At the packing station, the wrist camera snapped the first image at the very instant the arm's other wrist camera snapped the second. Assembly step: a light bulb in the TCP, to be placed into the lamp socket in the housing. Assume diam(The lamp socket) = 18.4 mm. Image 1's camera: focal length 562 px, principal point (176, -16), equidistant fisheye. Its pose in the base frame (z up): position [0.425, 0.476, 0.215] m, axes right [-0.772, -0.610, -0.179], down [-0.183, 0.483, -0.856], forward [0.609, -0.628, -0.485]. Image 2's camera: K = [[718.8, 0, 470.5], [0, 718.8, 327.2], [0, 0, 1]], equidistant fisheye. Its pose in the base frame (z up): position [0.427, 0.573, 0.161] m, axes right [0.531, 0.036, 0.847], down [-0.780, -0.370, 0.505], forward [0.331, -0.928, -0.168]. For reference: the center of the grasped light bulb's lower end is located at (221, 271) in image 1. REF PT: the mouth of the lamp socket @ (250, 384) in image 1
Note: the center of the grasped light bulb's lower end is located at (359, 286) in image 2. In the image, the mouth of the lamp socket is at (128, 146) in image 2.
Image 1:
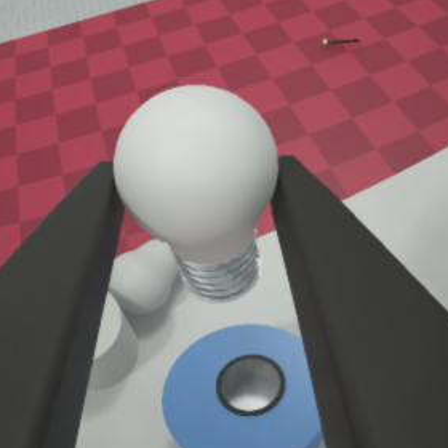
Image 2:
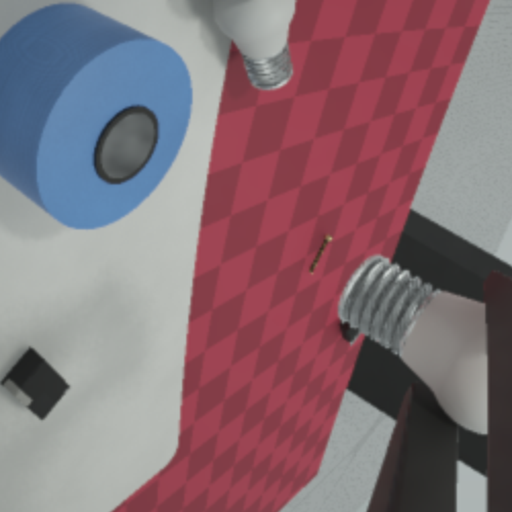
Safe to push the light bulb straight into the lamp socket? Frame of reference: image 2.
Yes. It's lined up and straight, so guide it straight in.
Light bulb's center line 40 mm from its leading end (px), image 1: (190, 144)
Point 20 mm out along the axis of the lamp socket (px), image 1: (245, 363)
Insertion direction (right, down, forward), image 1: [0.18, 0.86, 0.48]
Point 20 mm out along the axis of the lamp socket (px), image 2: (179, 177)
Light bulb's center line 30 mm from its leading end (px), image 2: (476, 357)
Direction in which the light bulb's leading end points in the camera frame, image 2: [-0.85, -0.51, 0.17]
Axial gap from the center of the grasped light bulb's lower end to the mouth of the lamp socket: 75.4 mm
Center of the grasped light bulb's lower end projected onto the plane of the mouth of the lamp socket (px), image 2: (129, 145)
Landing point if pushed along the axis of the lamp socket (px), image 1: (249, 383)

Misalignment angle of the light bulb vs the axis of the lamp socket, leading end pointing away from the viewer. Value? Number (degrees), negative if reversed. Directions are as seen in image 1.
0
